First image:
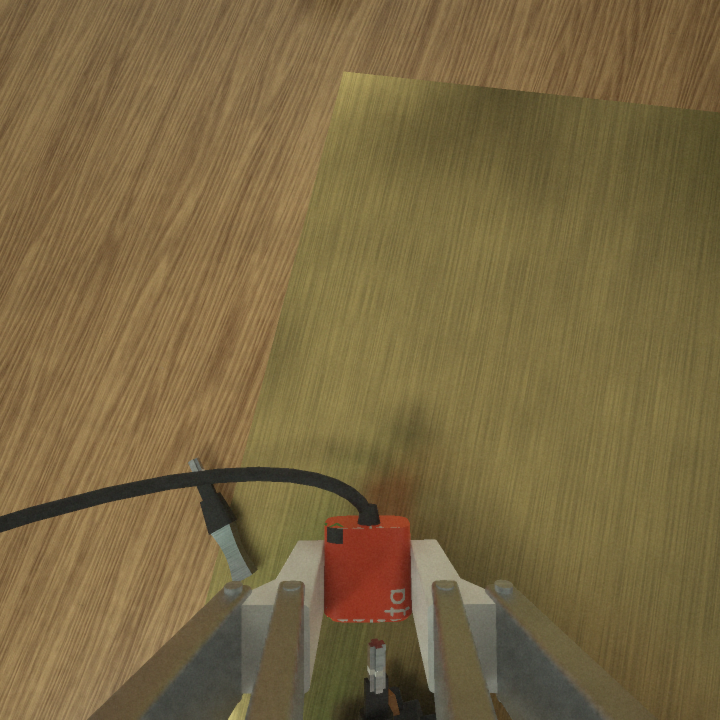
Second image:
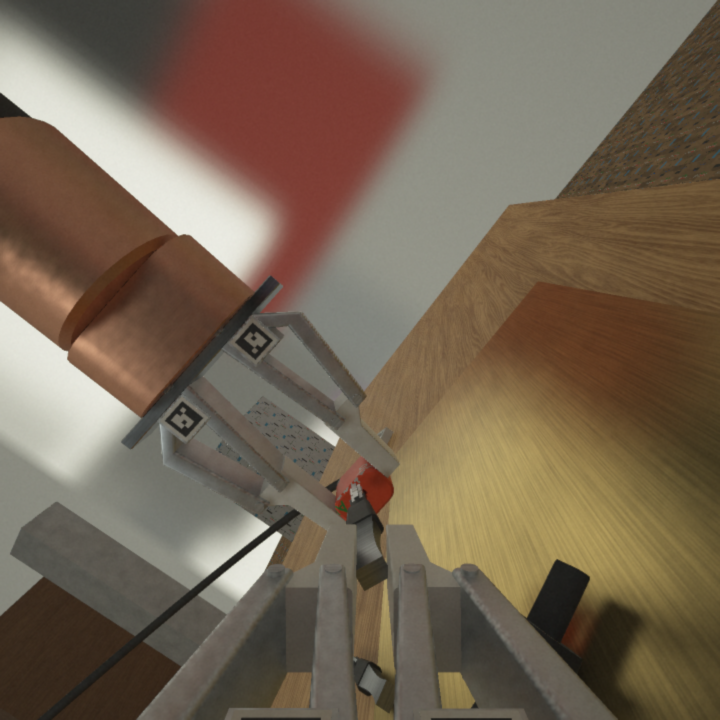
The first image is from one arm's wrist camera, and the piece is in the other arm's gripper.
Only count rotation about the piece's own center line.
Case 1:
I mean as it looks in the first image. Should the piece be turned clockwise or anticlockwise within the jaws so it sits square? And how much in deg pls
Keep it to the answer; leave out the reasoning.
27° anticlockwise
